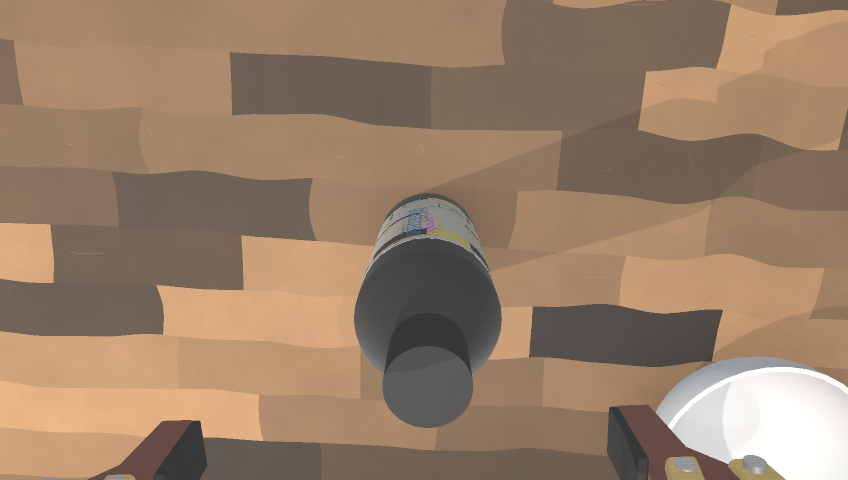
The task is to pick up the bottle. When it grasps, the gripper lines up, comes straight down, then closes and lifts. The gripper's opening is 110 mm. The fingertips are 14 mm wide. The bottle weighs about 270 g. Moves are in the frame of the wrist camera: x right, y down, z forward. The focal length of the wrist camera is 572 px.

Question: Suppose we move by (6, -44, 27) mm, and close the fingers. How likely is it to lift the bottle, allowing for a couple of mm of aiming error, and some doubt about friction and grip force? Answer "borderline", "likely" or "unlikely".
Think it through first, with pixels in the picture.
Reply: Open fingertips: (256, 276) and (600, 263)
Their height above the table: 159 mm
Way in: clear.
Between the pads: nothing. They close 12 mm to the side of it.
Answer: unlikely
